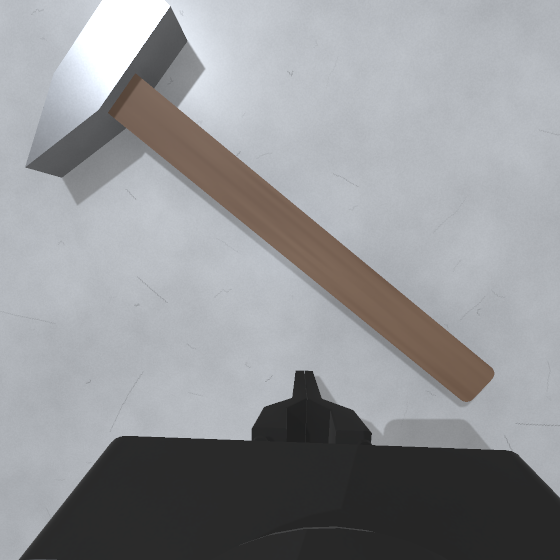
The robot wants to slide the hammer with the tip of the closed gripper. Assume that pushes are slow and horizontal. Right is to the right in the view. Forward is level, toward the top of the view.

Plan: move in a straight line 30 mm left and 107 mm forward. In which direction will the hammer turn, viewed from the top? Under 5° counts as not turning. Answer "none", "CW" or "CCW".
CCW

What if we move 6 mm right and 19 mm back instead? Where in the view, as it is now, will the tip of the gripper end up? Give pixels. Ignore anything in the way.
(315, 429)

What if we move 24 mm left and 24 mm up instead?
(249, 418)

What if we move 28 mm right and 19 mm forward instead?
(360, 357)

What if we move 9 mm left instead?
(285, 392)
